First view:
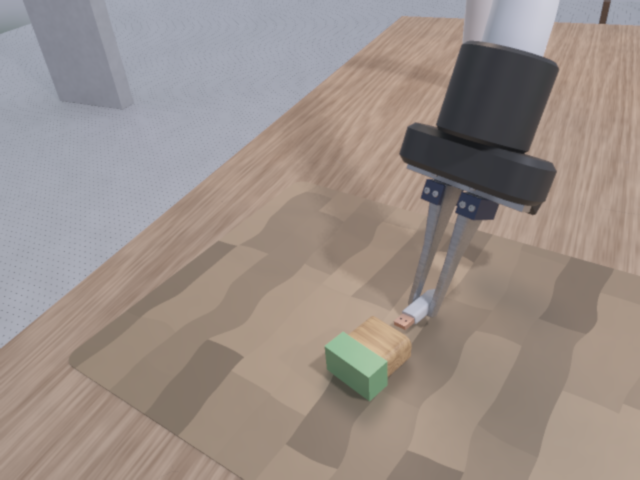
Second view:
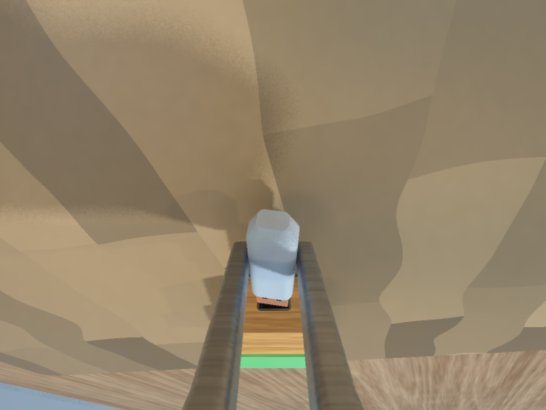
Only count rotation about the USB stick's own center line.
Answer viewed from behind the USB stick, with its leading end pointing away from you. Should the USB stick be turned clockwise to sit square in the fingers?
no
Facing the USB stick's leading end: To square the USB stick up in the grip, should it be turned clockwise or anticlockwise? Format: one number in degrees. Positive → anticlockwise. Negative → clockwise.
-9
